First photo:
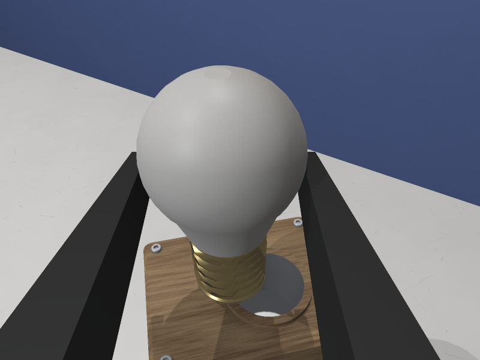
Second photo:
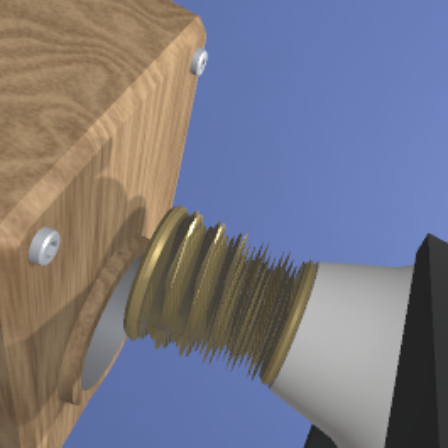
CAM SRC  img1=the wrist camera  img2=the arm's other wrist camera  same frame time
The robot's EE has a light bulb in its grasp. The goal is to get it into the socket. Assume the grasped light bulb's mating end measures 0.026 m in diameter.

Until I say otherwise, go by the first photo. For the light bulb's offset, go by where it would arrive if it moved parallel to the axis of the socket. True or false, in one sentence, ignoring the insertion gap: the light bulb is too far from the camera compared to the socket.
True, it is too far from the camera.

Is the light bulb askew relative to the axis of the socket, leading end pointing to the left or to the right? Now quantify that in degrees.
1.5° right
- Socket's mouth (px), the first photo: [267, 282]
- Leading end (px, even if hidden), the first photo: [230, 274]
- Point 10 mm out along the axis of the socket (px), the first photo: [268, 265]
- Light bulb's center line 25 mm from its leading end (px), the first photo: [227, 227]
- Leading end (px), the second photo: [152, 270]
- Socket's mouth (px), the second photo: [117, 322]
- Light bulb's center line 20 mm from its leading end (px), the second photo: [262, 313]
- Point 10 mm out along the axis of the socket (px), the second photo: [171, 342]
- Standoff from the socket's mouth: 3.2 mm
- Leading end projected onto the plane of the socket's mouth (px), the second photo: [133, 262]
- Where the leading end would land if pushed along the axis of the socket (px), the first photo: [230, 279]
